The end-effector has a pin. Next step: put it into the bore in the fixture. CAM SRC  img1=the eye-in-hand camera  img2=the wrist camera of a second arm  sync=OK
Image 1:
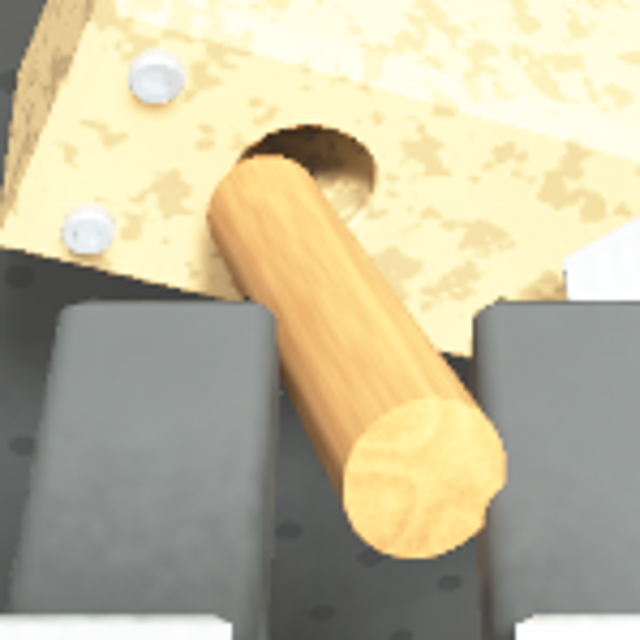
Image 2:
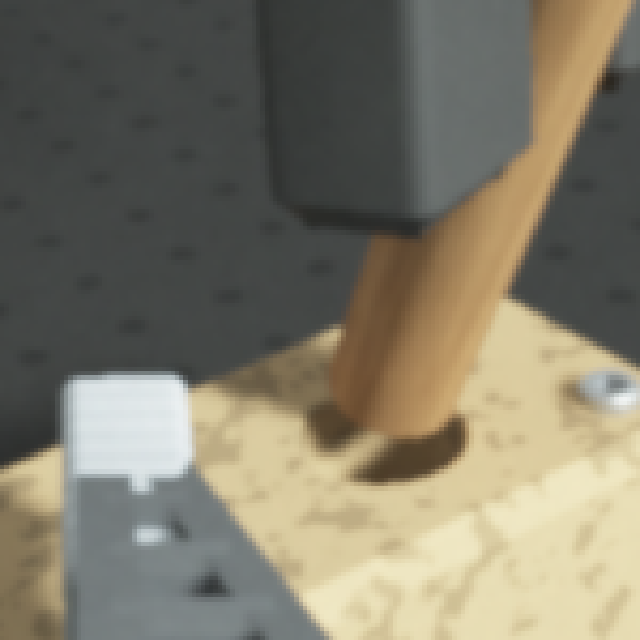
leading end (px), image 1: [264, 212]
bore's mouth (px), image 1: [304, 184]
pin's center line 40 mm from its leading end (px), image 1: [420, 471]
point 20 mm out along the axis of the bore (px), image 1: [322, 394]
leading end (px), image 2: [392, 384]
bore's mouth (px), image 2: [381, 435]
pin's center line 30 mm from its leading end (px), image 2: [525, 42]
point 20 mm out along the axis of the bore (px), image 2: [373, 150]
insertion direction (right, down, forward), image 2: [0.10, 0.84, 0.54]
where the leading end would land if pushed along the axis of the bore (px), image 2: [392, 409]
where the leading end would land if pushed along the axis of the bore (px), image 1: [263, 195]
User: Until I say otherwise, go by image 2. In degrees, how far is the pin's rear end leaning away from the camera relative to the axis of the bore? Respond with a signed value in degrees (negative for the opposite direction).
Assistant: -19.9
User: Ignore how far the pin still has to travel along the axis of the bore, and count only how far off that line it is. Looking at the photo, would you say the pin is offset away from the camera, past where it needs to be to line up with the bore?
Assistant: Yes
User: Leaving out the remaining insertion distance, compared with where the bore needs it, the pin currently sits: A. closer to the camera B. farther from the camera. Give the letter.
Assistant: B
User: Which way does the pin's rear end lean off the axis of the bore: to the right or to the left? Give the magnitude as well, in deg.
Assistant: right, 14.1 degrees
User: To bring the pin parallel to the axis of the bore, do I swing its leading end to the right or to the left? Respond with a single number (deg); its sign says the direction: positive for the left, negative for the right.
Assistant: -14.1
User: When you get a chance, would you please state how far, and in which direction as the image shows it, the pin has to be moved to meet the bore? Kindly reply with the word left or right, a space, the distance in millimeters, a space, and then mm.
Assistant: left 1 mm
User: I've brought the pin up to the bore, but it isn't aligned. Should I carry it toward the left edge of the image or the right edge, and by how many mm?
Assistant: The left edge, 1 mm
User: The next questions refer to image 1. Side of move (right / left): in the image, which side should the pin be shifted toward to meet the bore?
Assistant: Right
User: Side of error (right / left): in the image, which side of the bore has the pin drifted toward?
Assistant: Left
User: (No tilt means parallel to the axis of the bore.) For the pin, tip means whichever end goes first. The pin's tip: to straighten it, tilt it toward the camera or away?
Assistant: Toward, by 22.0°.
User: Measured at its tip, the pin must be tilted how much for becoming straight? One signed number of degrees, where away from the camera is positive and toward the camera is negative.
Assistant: -22.0°
